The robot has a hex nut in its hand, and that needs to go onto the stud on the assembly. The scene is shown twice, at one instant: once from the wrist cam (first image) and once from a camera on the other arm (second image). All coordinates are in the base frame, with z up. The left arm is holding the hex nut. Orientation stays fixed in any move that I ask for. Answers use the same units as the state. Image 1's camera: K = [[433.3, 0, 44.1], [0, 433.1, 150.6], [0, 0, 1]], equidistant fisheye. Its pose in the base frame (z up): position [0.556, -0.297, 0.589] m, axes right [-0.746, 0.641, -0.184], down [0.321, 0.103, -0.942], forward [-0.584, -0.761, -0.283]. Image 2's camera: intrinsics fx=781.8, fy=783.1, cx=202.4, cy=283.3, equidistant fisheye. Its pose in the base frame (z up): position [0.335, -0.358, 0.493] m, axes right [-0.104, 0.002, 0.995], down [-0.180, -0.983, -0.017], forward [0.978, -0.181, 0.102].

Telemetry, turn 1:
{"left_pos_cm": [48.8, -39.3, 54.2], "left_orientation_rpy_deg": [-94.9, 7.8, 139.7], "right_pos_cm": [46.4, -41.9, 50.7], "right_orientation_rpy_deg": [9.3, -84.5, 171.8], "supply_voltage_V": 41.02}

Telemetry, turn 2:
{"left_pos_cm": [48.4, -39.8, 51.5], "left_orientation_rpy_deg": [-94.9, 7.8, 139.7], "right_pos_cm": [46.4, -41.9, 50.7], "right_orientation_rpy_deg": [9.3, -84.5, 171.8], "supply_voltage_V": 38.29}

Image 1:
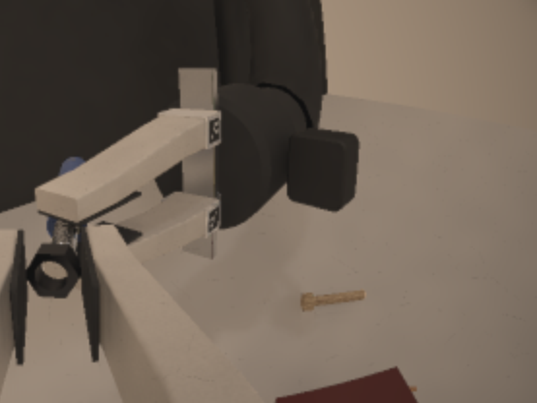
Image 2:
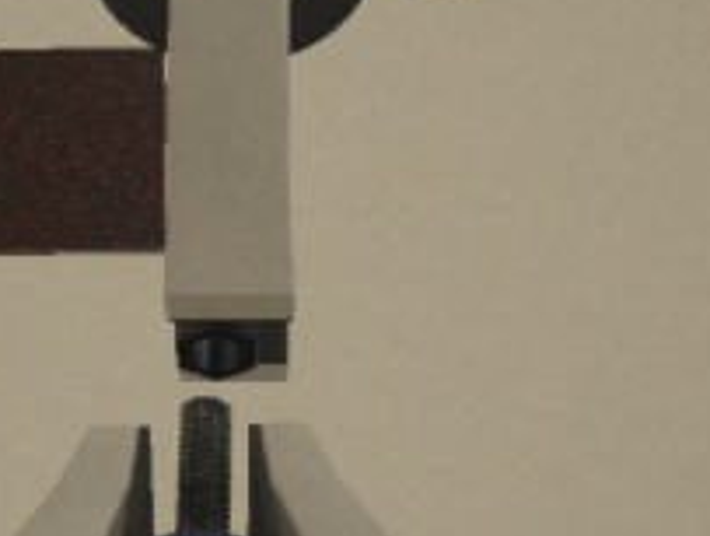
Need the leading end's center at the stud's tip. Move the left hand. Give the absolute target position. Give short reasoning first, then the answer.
Now at [48.4, -39.8, 51.5]
Move by [-0.9, -0.7, -0.3]
x: 48.4 - 0.9 = 47.5
y: -39.8 - 0.7 = -40.5
z: 51.5 - 0.3 = 51.2
=> [47.5, -40.5, 51.2]

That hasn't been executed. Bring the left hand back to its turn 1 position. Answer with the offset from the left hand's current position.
[0.4, 0.5, 2.7]

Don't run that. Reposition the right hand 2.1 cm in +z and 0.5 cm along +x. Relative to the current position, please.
[0.5, 0.0, 2.1]
